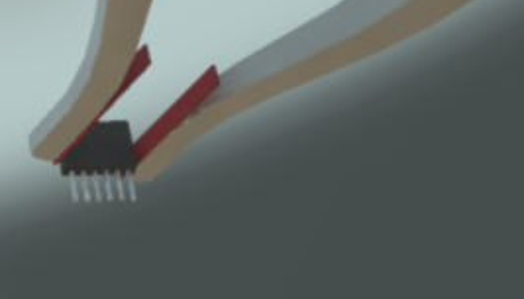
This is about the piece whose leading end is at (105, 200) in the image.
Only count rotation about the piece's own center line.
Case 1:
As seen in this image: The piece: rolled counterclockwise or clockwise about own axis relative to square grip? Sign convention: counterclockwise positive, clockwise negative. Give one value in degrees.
21
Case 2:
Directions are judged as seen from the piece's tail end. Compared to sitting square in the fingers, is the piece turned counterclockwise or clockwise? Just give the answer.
Clockwise
